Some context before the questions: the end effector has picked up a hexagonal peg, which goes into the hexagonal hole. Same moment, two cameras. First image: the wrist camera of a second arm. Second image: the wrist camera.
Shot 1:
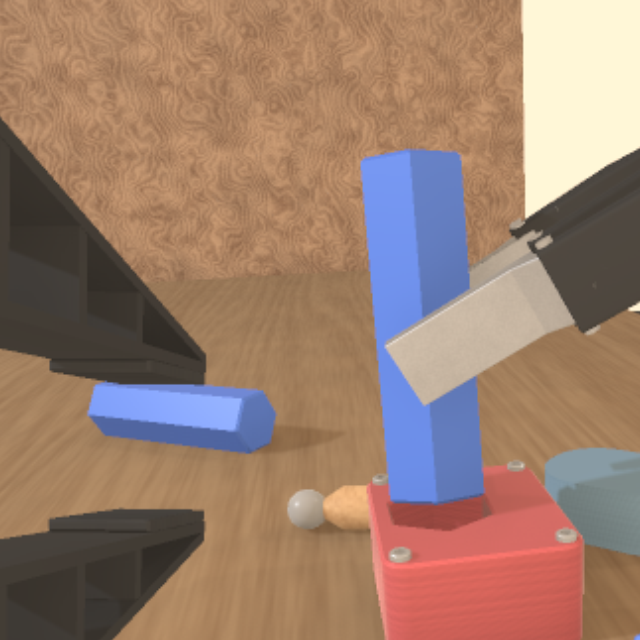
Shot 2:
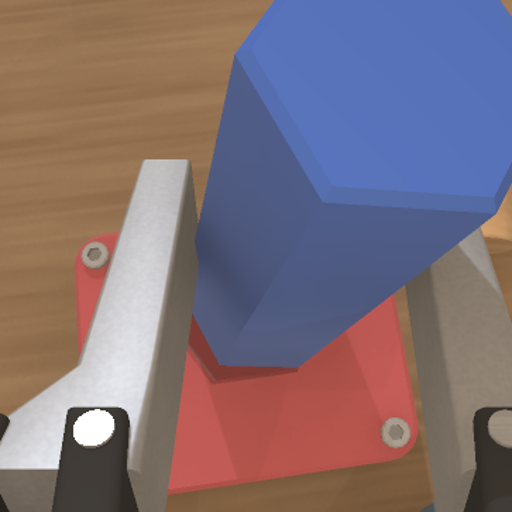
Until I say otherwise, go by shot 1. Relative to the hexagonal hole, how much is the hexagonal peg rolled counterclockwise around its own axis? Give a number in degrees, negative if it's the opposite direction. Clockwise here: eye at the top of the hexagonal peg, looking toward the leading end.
-8
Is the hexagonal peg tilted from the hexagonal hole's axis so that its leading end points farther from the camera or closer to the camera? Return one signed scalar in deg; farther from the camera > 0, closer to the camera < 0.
-11
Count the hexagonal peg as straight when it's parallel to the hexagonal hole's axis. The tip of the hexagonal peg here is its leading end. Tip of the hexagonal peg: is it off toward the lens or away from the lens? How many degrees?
Toward the lens, 11°
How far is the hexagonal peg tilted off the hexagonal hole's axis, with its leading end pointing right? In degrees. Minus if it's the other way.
1
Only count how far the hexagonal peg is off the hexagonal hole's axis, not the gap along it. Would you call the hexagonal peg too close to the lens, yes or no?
No
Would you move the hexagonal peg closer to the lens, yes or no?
Yes
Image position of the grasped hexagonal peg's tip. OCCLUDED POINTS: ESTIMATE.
(437, 494)
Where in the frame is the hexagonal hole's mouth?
(440, 507)
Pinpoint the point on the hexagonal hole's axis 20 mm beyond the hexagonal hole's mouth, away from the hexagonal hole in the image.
(436, 448)
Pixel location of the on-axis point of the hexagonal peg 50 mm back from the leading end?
(425, 339)
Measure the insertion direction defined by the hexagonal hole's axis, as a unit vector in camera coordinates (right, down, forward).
[0.04, 0.94, 0.34]
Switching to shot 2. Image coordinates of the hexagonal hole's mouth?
(245, 305)
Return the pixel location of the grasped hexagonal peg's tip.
(259, 300)
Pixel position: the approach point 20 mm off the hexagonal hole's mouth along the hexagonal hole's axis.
(239, 285)
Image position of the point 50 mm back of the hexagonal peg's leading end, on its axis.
(302, 231)
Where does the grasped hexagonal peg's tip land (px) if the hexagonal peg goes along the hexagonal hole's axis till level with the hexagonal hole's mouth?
(260, 302)
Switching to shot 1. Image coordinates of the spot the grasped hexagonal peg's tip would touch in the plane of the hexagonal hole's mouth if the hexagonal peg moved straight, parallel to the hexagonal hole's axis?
(438, 503)
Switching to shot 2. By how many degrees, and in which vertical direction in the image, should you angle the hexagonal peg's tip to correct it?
2° up
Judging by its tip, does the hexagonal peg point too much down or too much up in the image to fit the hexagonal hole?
down
